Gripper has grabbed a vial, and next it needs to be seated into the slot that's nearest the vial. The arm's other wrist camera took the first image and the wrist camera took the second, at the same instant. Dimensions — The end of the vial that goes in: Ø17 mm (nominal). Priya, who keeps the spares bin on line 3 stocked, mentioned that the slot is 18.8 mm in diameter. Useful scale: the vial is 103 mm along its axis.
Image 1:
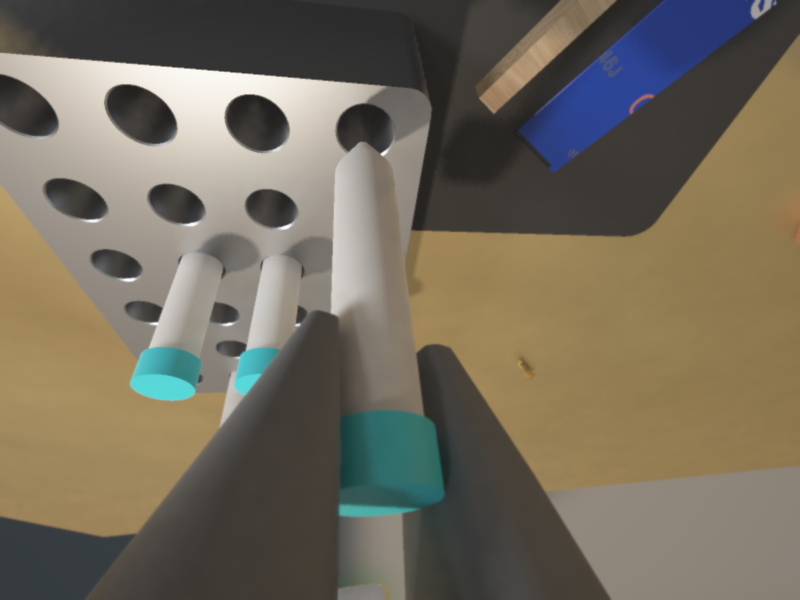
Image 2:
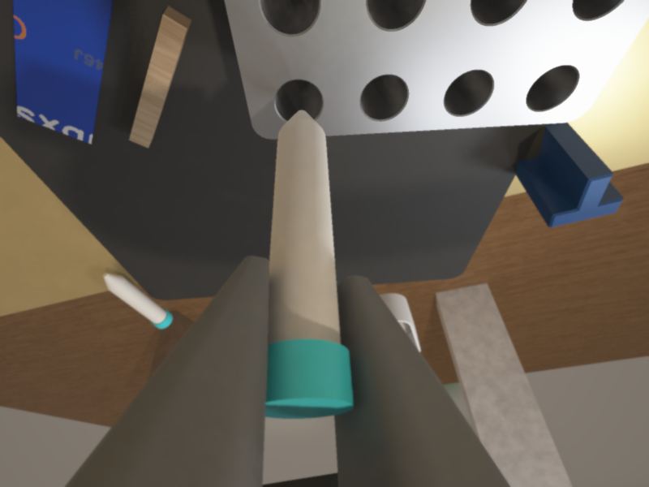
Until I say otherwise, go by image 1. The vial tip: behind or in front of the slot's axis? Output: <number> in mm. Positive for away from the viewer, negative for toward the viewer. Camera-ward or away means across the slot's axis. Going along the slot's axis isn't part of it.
0.1
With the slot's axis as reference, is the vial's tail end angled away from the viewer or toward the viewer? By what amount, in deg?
toward, 1 degree
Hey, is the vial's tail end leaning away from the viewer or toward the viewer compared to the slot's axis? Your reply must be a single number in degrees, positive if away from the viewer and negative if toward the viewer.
-1
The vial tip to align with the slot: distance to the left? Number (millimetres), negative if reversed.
-1.0
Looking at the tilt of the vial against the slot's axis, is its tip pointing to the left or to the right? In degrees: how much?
left, 1 degree
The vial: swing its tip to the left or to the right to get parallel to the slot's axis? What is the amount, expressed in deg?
right, 1 degree
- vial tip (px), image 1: (363, 148)
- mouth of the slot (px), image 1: (365, 133)
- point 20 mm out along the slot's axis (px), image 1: (366, 169)
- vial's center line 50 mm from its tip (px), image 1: (368, 261)
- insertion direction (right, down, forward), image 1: [-0.06, -0.79, 0.61]
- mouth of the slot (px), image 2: (299, 104)
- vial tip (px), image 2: (301, 115)
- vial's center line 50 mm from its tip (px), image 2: (302, 212)
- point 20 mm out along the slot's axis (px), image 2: (299, 133)
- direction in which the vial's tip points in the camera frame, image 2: [-0.04, -0.80, 0.60]
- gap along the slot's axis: 8.6 mm
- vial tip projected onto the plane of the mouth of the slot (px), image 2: (301, 103)
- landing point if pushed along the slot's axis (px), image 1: (362, 133)
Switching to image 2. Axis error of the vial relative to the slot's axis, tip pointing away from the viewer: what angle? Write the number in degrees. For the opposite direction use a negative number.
-1
